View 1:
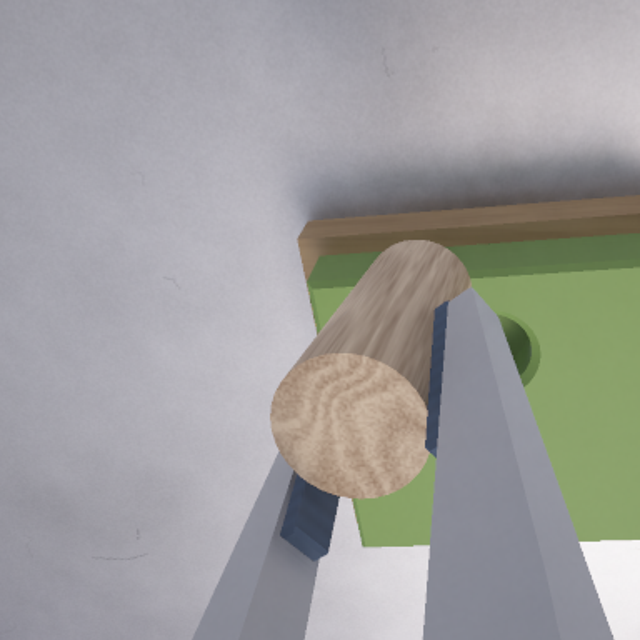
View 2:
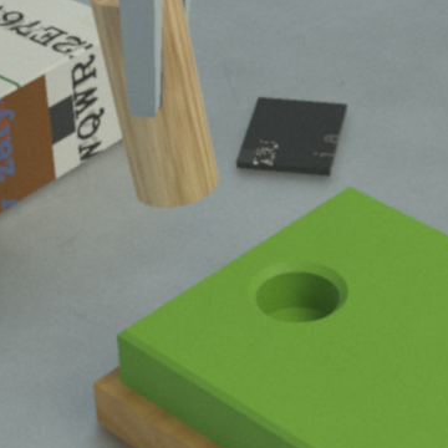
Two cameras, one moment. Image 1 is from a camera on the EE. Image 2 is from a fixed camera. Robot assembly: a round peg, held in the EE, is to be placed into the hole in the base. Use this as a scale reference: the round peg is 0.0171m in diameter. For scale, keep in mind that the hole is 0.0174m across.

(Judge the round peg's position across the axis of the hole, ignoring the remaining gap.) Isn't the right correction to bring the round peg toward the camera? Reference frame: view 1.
No
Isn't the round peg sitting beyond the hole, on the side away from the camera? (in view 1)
No
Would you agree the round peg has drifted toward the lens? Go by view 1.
Yes
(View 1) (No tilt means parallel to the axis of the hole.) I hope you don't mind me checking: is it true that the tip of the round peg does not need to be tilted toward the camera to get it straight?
No
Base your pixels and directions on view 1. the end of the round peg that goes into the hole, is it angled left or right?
right
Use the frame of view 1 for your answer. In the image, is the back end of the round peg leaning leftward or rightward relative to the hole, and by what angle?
Leftward, 5°
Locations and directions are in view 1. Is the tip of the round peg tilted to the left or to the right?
The tip is tilted to the right.
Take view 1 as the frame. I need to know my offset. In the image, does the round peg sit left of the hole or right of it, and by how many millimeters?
Left of it, 12.9 mm
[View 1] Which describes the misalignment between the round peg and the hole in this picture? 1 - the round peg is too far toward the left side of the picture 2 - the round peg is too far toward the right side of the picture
1
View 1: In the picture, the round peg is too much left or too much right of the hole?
Too much left
